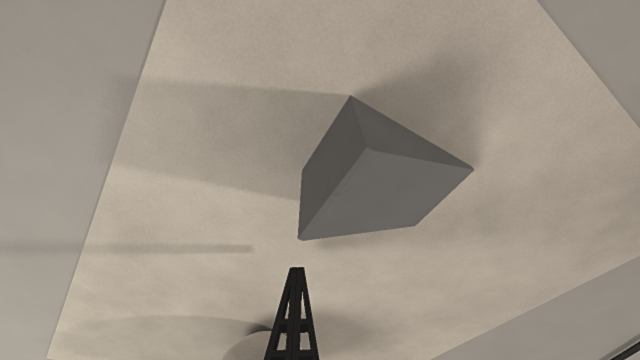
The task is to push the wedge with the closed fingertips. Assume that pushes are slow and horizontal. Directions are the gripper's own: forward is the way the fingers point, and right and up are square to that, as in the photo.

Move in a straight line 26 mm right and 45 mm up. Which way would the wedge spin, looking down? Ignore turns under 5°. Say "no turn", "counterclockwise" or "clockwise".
no turn
